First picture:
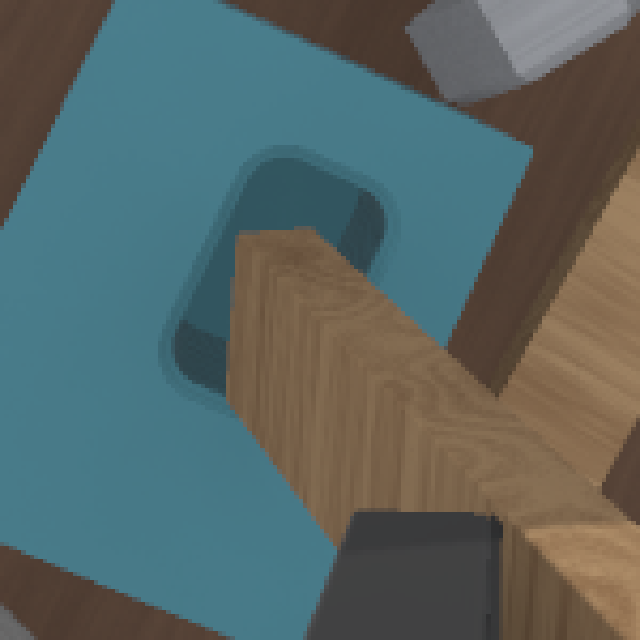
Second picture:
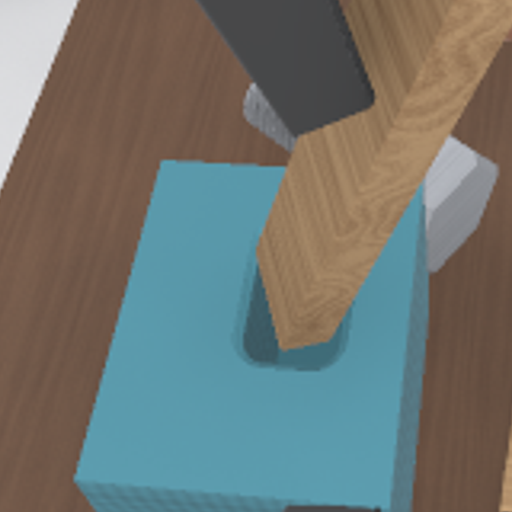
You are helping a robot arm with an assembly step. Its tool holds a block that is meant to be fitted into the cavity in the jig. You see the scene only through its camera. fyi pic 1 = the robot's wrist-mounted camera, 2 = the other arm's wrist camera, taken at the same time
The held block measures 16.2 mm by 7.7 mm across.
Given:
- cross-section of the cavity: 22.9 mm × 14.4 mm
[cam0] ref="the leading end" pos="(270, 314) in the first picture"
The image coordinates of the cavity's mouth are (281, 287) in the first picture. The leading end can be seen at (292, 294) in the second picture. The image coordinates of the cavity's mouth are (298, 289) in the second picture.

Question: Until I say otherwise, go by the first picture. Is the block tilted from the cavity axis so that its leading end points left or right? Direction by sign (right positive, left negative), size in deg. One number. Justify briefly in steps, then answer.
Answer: Leading end at (270, 314)
50 mm back along its center line: (488, 558)
If it were straight, that would be at (302, 452)
The difference has a component of 191.2 px right
At about 14.62 px/mm, that's 191.2 / 14.62 = 13.1 mm
Its rear end leans asin(13.1 / 50) = 15° that way, so its leading end points left
Answer: -15

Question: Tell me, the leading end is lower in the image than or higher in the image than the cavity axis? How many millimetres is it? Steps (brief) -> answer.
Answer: Leading end at (270, 314), cavity at (281, 287)
Gap along the axis ≈ 2.9 mm
Pushed straight in, it lands at (268, 308)
Its miss has a component of 21.2 px down in the image
Scale that way ≈ 10.65 px/mm
Offset = 21.2 / 10.65 = 2.0 mm
Answer: 2.0 mm lower

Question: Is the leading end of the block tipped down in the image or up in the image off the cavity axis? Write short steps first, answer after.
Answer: Leading end at (270, 314)
50 mm back along its center line: (488, 558)
If it were straight, that would be at (302, 452)
The difference has a component of 126.2 px down in the image
At about 15.03 px/mm, that's 126.2 / 15.03 = 8.4 mm
Its rear end leans asin(8.4 / 50) = 10° that way, so its leading end points up in the image
Answer: up

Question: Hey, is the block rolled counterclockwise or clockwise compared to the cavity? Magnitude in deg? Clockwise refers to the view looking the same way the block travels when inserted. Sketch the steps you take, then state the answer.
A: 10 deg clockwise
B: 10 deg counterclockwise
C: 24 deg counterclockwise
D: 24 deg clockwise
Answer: Across its leading end, its midline runs from (230, 317) to (309, 311)
Matched to the cavity, that would run from (234, 301) to (304, 327)
So it's rolled about 24° counterclockwise
Answer: C
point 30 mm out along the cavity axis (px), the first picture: (299, 351)
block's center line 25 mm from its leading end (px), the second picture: (328, 216)
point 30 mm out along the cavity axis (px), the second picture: (272, 177)
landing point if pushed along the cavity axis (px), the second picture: (294, 303)
